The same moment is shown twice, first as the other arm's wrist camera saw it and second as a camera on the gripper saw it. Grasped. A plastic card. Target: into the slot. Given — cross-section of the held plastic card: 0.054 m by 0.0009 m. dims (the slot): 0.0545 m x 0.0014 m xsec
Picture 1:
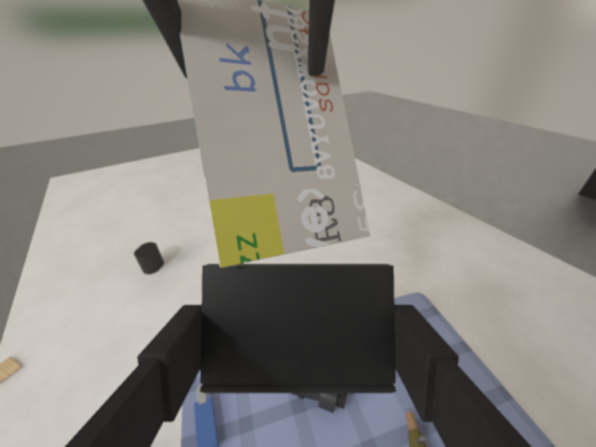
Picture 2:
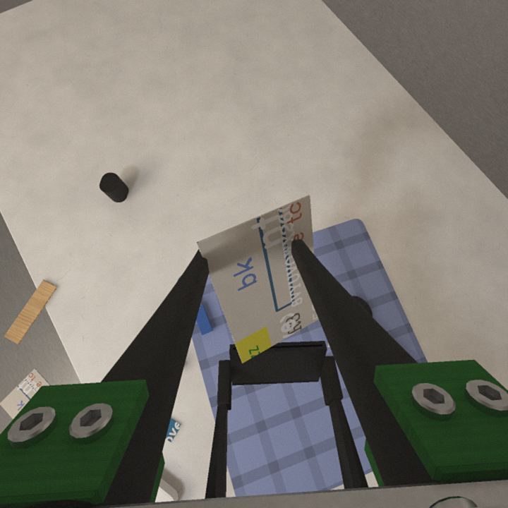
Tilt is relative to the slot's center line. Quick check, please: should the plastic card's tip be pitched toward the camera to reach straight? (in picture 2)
Yes

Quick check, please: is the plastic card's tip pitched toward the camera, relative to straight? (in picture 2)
No

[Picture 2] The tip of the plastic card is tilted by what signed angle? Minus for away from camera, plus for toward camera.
-2°

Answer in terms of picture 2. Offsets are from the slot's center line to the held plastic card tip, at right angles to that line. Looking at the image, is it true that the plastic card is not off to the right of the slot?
No

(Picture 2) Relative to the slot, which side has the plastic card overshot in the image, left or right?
Right

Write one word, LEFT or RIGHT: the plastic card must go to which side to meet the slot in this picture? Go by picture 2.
LEFT

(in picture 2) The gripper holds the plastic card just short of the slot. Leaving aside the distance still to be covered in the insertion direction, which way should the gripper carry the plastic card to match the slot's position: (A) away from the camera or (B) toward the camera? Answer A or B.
B

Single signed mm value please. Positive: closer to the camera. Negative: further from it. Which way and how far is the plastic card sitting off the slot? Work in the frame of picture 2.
-1.8

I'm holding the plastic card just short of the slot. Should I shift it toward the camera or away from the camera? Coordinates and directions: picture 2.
I should shift it toward the camera.

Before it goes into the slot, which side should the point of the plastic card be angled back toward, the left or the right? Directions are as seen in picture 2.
It should be angled back toward the left.

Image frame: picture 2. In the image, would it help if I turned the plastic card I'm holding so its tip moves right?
No

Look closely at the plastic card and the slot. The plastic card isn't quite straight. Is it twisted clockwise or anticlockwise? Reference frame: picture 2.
anticlockwise

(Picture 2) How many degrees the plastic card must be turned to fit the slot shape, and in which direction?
25° clockwise

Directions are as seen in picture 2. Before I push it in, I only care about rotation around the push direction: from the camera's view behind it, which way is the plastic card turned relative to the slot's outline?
Counterclockwise

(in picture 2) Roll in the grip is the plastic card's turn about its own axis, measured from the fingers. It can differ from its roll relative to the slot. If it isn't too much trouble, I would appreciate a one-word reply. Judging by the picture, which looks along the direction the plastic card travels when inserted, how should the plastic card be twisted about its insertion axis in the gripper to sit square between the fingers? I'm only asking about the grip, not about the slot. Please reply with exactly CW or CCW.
CW

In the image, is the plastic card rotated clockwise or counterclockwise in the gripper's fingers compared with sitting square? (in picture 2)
counterclockwise

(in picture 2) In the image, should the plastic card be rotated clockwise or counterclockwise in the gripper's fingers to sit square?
clockwise
